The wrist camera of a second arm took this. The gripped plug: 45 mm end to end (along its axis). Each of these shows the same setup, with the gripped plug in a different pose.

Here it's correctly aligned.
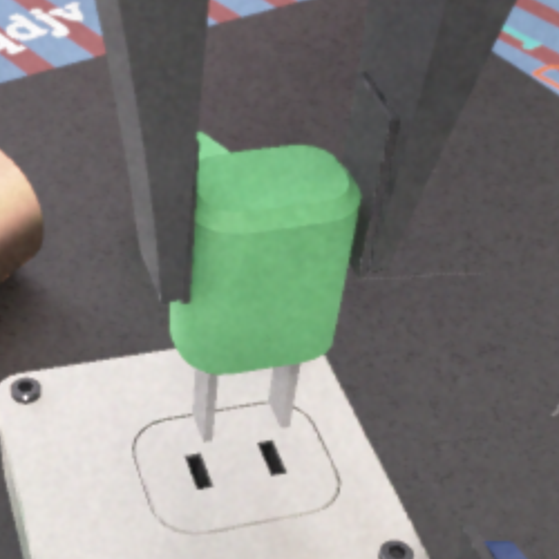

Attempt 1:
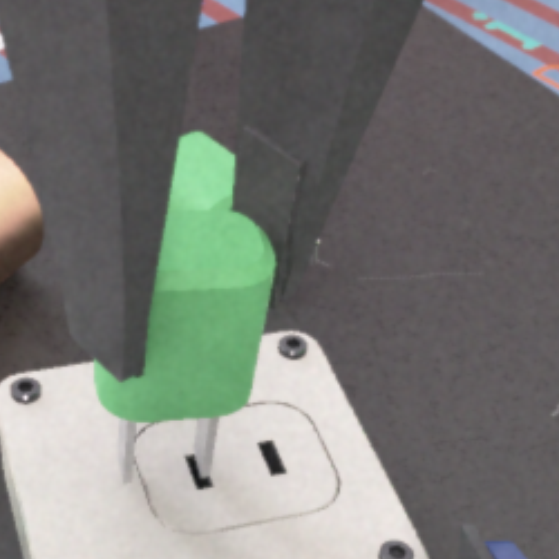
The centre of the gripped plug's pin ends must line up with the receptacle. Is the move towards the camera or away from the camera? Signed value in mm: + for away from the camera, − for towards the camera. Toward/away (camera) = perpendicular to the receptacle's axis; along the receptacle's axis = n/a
+3.3

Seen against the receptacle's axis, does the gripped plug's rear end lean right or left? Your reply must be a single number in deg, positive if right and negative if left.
+3

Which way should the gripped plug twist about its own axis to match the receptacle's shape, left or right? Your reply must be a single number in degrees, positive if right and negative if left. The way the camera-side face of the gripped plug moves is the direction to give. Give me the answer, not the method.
+5

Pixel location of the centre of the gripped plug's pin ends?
[163, 467]

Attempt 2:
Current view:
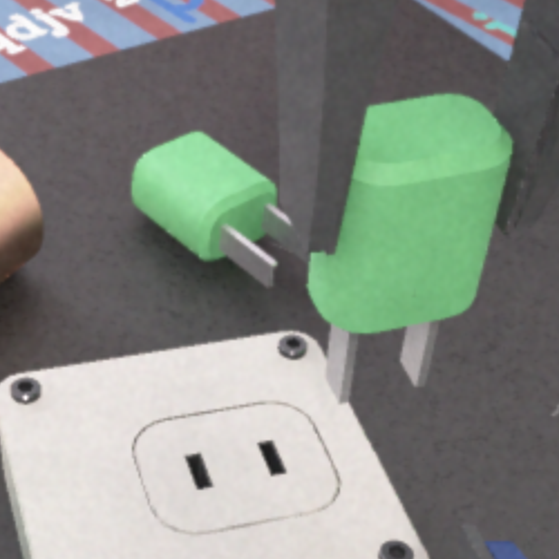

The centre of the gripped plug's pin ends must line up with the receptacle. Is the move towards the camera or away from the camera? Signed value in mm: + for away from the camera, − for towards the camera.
-7.6

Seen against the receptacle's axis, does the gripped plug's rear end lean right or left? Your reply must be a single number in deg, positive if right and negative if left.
-3

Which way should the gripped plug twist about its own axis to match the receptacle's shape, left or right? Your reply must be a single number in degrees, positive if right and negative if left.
0

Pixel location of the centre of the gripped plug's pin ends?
[374, 382]

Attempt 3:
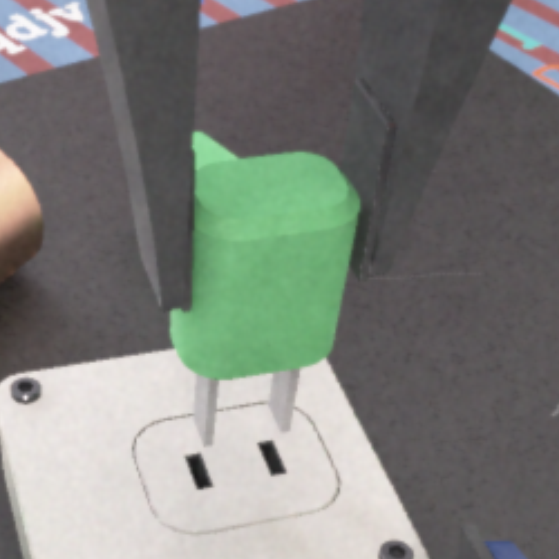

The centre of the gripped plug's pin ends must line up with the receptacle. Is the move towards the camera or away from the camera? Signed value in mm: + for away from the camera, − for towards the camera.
-0.2

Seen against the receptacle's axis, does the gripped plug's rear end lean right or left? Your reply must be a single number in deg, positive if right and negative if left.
0

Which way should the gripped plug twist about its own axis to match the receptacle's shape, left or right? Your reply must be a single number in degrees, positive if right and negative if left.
0

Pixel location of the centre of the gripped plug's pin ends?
[241, 426]

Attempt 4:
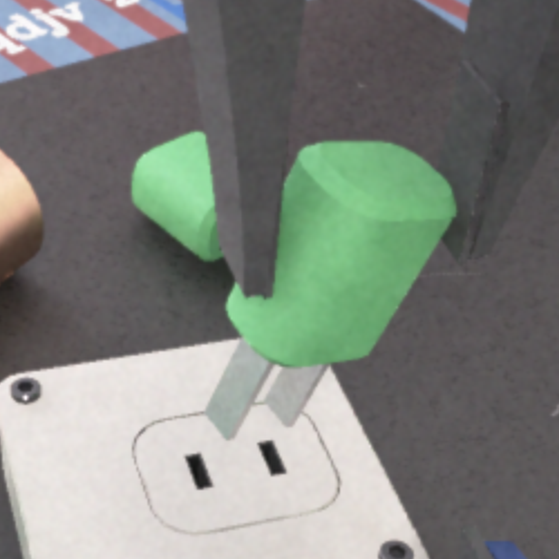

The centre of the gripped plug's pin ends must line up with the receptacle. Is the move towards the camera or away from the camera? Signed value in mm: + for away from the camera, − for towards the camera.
+2.4

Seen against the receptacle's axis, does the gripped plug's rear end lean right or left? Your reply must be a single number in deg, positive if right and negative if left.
+18

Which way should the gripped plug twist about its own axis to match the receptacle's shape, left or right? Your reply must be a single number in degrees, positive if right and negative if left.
-18

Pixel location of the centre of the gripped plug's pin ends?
[248, 421]

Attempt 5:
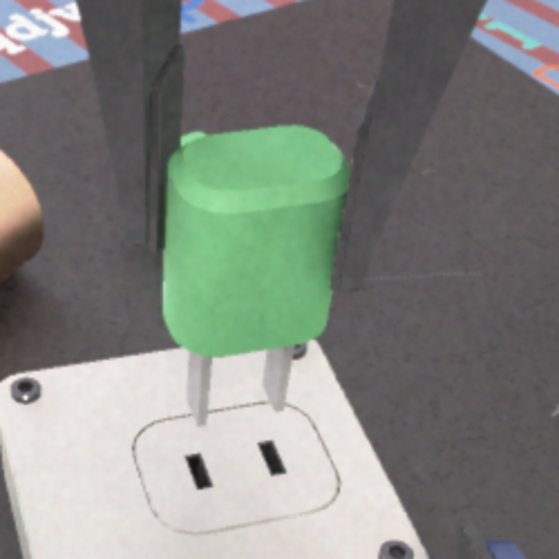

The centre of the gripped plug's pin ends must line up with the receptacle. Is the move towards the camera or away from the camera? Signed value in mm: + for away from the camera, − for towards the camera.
-1.6

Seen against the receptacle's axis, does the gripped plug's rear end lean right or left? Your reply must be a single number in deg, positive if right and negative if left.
0

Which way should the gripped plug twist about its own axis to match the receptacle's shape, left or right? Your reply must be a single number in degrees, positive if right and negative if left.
-1

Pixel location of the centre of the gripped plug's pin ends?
[234, 406]

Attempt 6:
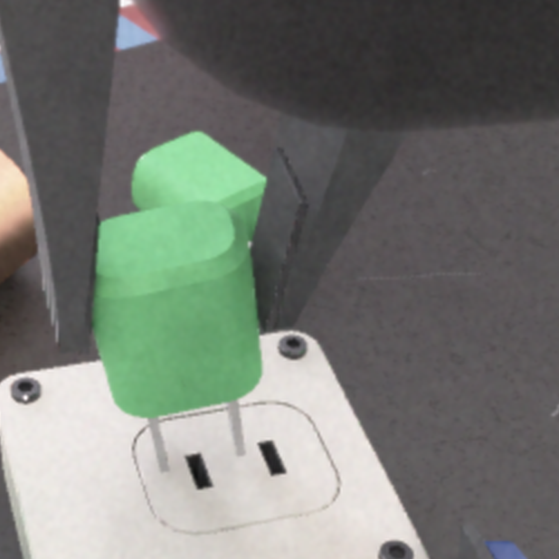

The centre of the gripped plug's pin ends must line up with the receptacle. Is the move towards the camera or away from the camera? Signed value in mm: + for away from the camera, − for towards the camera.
-1.0

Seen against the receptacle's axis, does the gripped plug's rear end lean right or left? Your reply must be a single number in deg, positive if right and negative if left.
-10

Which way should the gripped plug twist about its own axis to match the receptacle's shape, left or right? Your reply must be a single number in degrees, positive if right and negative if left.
+7

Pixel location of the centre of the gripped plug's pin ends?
[200, 450]

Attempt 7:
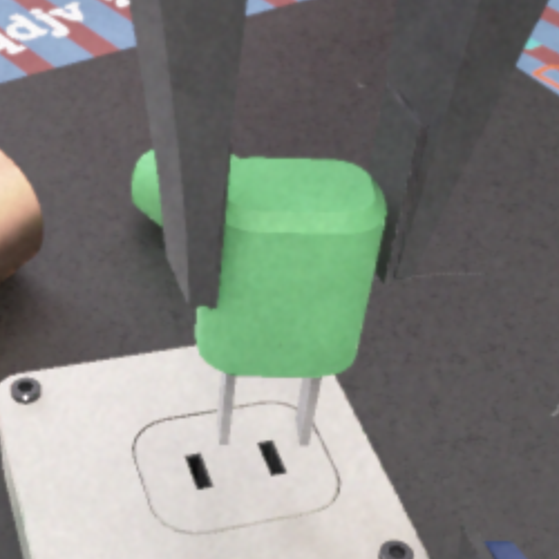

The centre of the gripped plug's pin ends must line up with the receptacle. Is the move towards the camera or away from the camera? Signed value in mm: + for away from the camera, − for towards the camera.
+0.1

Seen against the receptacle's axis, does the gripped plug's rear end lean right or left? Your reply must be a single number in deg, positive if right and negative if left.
0

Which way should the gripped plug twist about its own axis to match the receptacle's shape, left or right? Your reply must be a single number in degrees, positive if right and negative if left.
+14

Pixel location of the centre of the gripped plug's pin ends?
[262, 433]
